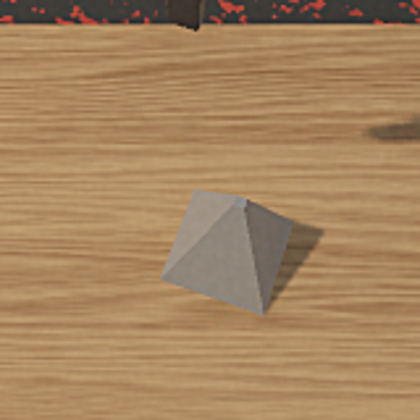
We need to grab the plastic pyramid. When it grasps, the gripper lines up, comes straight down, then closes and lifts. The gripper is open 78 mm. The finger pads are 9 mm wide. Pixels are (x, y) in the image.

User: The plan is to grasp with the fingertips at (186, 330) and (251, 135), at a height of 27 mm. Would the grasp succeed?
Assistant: Yes.
